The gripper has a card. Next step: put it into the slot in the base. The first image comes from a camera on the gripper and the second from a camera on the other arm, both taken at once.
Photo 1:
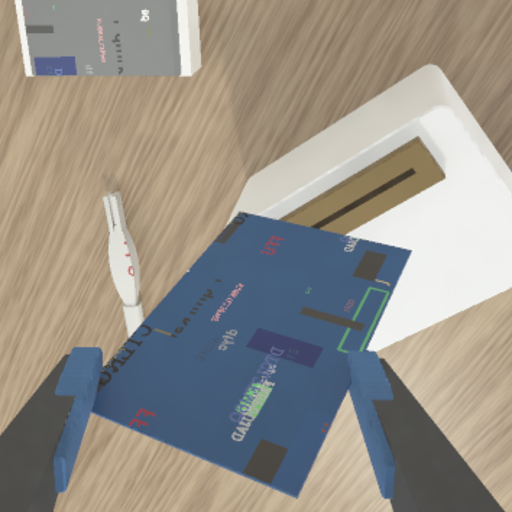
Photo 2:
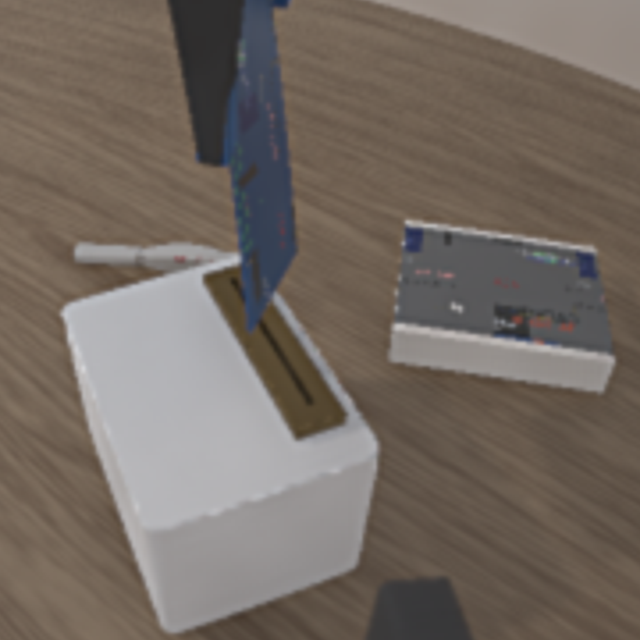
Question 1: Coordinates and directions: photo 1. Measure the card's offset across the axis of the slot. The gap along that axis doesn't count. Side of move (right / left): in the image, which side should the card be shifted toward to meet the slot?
Right
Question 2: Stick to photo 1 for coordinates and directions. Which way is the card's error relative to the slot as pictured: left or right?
Left
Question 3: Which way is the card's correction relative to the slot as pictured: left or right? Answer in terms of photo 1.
Right
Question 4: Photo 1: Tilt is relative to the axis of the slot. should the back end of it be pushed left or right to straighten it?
right
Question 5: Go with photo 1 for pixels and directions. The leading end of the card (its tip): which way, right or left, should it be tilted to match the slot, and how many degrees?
Left, 14°
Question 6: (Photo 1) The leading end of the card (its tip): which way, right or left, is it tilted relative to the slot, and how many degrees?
Right, 14°
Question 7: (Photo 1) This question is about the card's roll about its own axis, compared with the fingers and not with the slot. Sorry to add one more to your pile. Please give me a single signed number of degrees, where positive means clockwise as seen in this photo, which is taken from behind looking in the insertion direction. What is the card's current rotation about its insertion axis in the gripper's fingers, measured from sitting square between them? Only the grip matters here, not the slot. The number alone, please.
-4
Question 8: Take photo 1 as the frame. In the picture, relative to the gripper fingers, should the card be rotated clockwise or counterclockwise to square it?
It should be rotated clockwise.
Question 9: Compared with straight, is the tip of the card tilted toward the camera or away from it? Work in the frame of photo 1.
The tip is tilted 10° toward the camera.
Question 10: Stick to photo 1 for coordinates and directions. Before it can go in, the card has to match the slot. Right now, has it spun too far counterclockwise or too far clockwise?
clockwise
